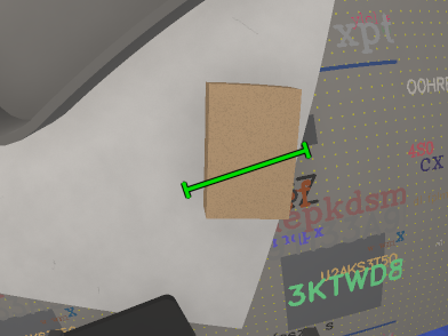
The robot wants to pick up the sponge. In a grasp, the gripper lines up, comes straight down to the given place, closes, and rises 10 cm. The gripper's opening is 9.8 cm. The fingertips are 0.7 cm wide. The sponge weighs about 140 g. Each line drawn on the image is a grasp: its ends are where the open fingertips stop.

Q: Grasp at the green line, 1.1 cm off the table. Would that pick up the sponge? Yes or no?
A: Yes
